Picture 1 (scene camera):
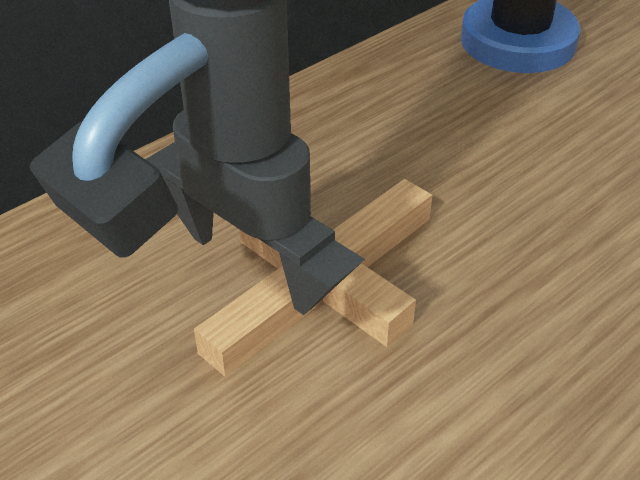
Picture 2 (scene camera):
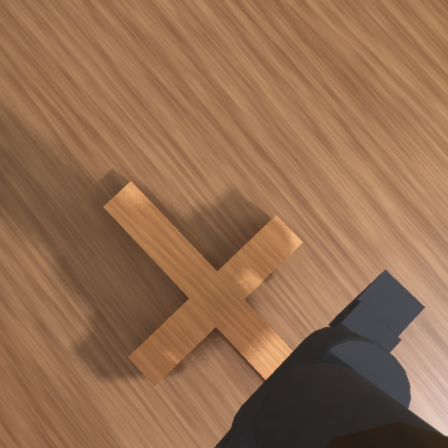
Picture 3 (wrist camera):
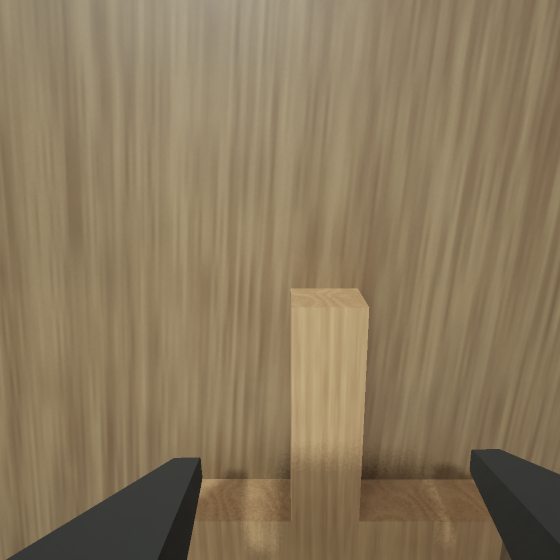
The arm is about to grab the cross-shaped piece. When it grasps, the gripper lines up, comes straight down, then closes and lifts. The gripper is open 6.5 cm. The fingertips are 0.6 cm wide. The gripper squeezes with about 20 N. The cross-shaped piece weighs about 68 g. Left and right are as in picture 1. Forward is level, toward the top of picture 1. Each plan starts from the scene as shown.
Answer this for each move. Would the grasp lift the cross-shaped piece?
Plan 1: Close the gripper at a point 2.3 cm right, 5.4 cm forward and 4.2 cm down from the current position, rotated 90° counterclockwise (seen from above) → Yes
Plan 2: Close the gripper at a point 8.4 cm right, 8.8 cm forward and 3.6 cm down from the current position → Yes
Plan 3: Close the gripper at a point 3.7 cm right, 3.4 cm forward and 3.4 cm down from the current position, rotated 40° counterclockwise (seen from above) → Yes
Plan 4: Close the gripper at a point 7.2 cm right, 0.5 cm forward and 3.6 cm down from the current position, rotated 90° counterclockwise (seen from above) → Yes
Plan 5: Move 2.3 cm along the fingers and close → No
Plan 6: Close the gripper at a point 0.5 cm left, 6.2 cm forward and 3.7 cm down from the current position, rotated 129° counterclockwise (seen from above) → No
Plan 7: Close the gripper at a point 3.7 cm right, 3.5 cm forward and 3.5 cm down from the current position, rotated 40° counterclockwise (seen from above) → Yes
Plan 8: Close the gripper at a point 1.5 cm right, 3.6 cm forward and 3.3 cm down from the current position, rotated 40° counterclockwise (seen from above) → No
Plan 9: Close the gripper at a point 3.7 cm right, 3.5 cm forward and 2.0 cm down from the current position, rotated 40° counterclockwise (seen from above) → No
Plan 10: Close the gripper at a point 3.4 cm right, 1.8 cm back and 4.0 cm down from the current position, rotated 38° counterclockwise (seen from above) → No
